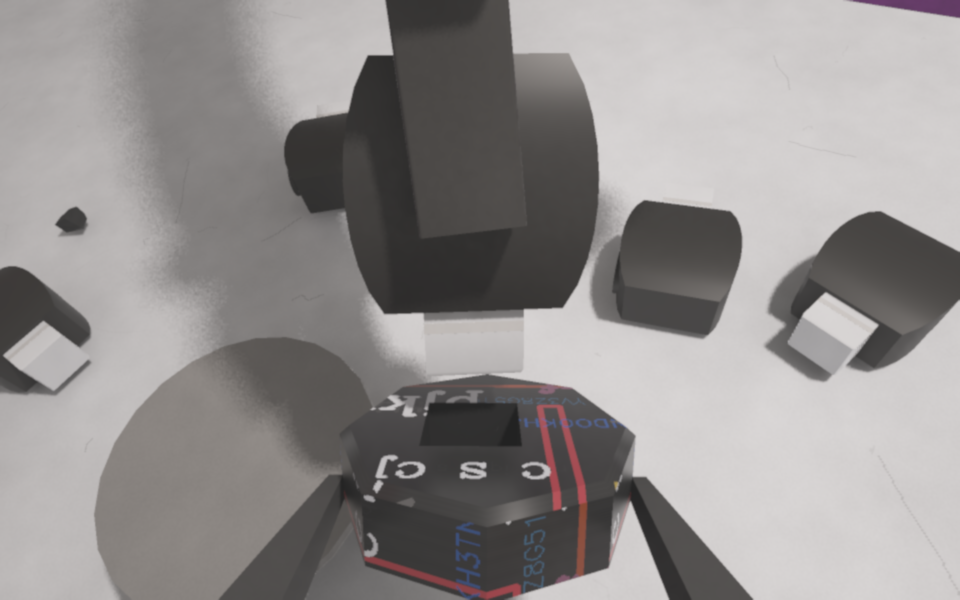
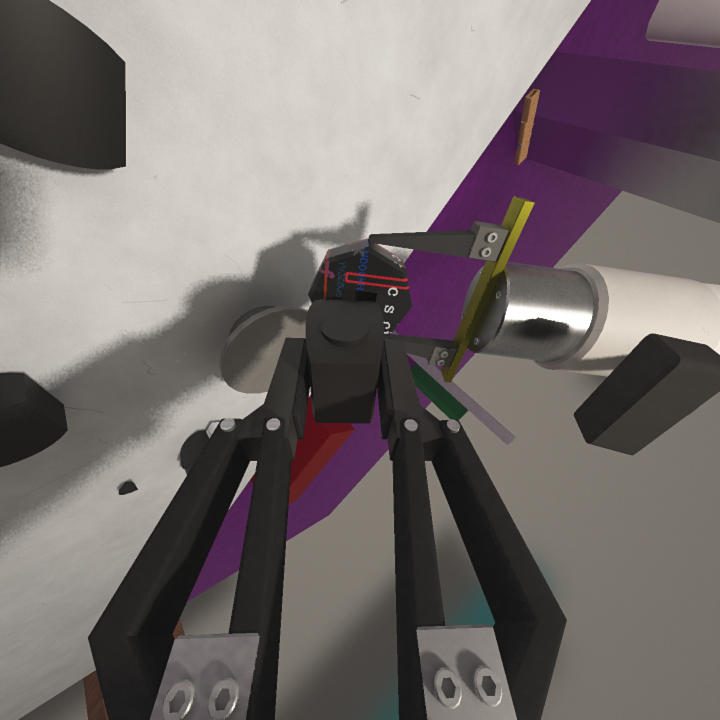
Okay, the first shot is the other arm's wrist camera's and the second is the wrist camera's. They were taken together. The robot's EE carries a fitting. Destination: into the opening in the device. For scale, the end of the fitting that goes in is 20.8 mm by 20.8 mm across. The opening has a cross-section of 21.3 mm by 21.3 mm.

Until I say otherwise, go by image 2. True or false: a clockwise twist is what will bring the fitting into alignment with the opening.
True
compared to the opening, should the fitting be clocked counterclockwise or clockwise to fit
clockwise
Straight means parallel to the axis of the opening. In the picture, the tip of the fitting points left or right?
left
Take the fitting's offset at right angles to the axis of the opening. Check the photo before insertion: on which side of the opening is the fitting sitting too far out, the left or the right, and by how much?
The left, 7.2 mm
